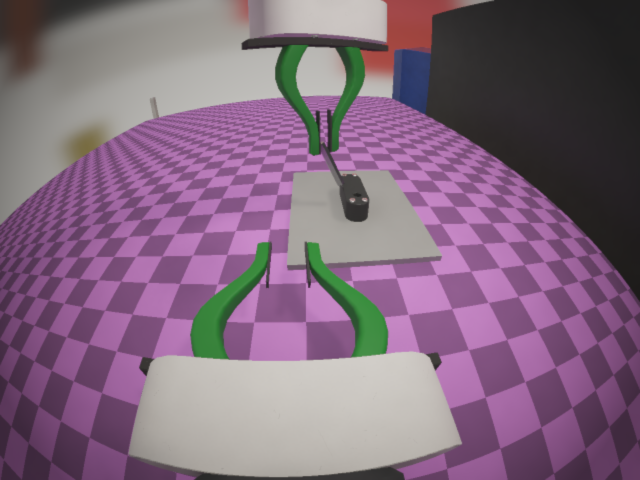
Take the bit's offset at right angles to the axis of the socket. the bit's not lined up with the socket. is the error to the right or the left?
to the left

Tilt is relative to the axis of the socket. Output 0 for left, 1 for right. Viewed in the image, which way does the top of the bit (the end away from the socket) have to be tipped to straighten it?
1

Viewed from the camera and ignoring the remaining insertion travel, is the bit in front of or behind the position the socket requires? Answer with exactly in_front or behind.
behind

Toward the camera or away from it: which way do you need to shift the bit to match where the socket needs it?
Toward
